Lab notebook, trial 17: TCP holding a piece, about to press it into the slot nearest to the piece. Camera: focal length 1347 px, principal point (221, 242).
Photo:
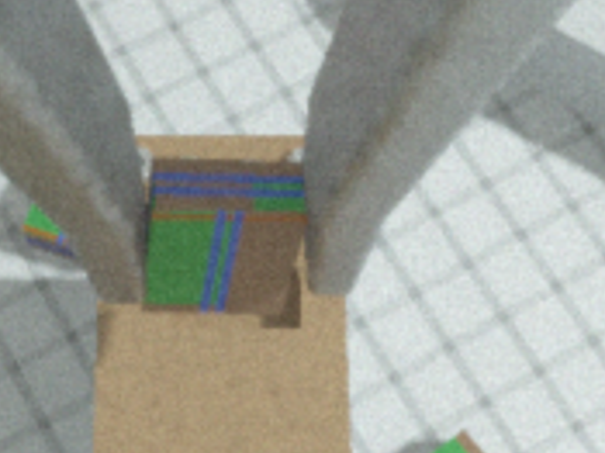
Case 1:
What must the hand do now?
Tilt the piece's top 5.4° left and 14.7° toward the camera, pivoting on its bottom. Move the piece 4 mm right and 5 mm away from the camera. Then push it straight in.

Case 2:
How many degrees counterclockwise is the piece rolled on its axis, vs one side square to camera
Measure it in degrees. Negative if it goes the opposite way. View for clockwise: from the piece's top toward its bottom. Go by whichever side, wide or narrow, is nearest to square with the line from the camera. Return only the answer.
11.9
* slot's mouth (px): (234, 298)
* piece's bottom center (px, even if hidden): (209, 288)
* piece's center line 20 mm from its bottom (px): (226, 202)
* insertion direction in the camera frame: [-0.01, 0.35, 0.94]
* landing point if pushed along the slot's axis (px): (209, 331)
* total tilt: 15.6°
